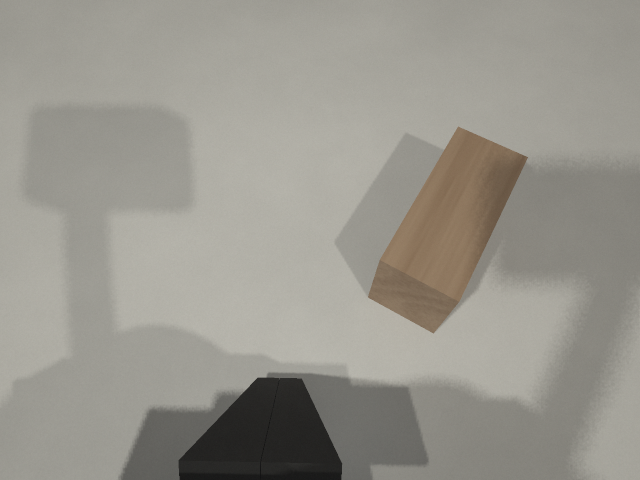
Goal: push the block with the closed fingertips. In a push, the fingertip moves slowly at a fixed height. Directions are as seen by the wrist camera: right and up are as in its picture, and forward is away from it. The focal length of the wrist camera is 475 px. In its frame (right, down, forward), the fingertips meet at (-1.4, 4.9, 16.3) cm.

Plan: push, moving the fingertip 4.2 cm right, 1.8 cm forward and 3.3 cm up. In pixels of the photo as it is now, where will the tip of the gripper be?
(394, 282)

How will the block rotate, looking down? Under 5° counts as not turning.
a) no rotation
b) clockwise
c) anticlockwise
a
